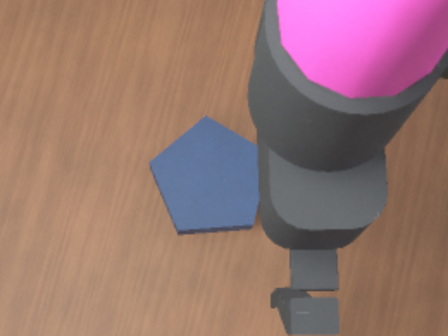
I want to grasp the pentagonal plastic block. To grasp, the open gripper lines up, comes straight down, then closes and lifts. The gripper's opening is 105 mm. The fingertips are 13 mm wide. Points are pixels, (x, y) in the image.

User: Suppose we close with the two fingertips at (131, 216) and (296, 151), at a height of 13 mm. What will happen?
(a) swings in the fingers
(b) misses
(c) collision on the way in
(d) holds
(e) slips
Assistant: d
